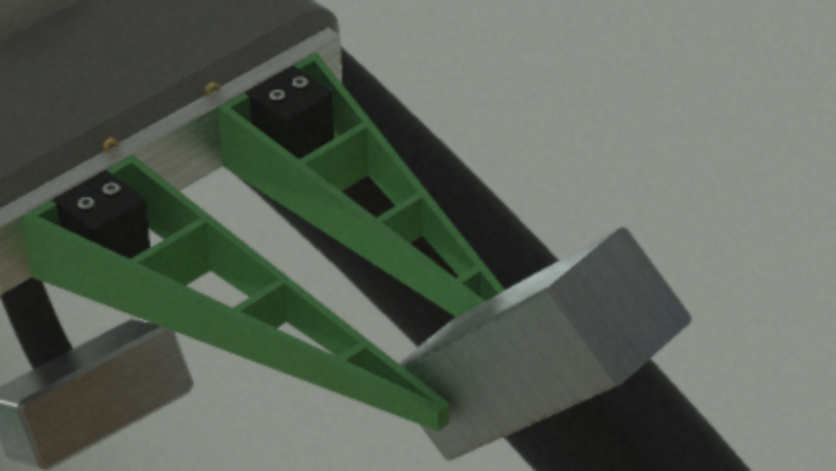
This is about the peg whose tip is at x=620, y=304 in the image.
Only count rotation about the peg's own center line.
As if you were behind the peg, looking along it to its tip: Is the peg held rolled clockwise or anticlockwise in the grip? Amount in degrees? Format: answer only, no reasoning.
clockwise, 4 deg
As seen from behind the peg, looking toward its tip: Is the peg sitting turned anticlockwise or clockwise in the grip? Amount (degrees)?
clockwise, 4 deg
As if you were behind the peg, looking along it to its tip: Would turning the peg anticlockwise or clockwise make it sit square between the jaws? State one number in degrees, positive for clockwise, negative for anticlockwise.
-4
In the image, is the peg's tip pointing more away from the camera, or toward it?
toward
